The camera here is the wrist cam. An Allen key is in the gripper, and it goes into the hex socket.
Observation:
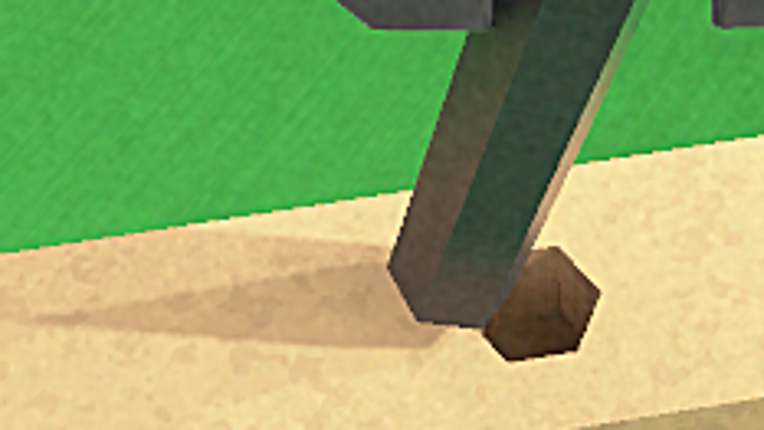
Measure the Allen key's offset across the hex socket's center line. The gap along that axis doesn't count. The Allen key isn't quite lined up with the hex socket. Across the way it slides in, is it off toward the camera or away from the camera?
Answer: away
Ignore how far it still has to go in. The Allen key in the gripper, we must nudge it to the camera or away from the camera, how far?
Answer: To the camera, 1 mm.
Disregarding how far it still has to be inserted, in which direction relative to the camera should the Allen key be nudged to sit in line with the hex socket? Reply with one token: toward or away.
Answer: toward
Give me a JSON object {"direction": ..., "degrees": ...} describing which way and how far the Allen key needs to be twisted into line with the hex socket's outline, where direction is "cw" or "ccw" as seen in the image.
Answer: {"direction": "ccw", "degrees": 10}
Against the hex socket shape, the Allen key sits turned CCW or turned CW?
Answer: CW
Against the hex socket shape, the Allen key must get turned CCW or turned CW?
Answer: CCW
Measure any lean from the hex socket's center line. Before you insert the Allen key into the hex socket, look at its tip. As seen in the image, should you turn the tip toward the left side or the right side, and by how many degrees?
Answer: The right side, 16 degrees
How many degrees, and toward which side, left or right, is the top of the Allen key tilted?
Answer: 16 degrees, right
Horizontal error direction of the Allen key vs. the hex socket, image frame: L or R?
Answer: L
